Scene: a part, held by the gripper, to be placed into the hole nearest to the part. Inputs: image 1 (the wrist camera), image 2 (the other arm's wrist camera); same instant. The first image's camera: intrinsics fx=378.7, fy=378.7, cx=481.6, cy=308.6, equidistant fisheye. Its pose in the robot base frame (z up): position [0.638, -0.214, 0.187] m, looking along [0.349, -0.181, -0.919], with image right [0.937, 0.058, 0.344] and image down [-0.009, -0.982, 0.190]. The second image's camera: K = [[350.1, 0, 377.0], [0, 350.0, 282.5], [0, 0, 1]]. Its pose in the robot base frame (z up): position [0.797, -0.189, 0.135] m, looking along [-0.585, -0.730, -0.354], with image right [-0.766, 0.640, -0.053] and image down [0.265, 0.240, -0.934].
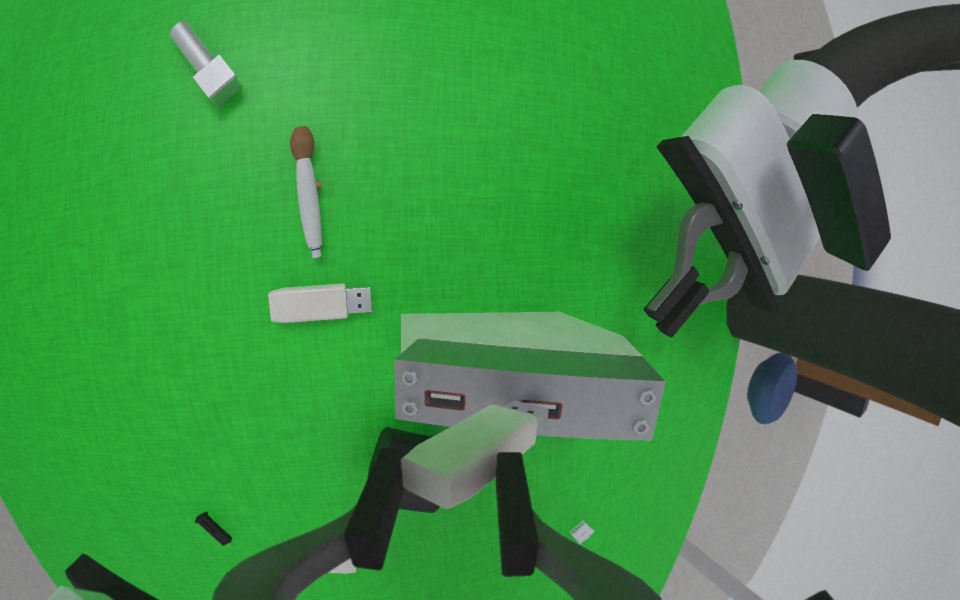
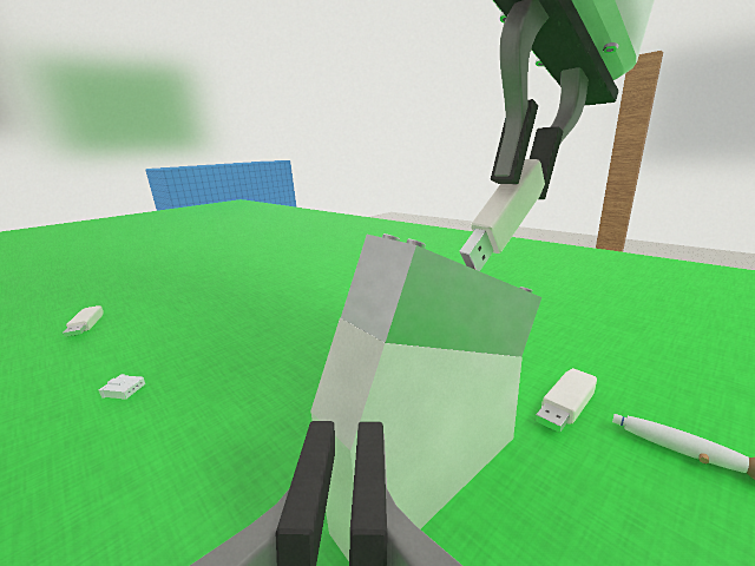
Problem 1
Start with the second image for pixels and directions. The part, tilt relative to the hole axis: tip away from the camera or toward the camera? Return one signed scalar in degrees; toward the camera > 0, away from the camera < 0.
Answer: 22
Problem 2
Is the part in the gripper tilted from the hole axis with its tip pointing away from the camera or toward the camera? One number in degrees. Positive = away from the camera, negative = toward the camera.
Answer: -22
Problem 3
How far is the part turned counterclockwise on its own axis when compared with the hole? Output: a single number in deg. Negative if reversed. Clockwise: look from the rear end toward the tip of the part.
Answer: 2
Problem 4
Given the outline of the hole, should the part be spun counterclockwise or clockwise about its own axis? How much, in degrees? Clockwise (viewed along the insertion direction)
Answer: 2° clockwise
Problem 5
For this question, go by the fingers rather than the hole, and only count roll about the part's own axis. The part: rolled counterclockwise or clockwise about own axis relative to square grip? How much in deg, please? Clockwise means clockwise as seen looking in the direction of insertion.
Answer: 1° clockwise
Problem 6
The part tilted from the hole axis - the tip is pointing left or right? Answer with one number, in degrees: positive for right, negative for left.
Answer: -16
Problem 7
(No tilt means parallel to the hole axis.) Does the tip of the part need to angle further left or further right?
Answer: Further right
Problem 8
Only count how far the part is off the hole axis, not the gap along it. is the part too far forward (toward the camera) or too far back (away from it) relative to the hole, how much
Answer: too far back, 2 mm
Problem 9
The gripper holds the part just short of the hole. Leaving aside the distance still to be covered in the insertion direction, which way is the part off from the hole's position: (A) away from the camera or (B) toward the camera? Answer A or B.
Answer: A
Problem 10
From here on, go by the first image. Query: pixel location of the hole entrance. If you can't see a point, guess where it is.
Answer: (540, 409)
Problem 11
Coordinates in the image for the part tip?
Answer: (530, 410)
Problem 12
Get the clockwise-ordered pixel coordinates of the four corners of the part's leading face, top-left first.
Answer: (514, 399), (548, 408), (547, 421), (513, 412)
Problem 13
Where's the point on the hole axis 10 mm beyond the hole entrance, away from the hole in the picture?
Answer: (541, 424)
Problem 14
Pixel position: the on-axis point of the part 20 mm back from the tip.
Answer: (497, 434)
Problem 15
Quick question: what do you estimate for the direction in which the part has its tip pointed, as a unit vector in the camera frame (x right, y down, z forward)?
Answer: [0.55, -0.10, 0.83]
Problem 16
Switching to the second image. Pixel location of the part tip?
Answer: (468, 263)
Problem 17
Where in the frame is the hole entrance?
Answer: (459, 267)
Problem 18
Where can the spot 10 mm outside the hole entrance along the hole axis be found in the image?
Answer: (468, 241)
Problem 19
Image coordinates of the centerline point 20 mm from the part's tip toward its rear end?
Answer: (496, 224)
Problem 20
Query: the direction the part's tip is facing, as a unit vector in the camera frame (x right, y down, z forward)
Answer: [-0.60, 0.76, -0.24]
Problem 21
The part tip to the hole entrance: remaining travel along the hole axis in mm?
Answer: 3 mm
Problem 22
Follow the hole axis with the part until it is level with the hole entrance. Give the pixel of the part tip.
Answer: (466, 270)
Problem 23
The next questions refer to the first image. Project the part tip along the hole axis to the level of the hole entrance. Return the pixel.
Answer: (530, 406)
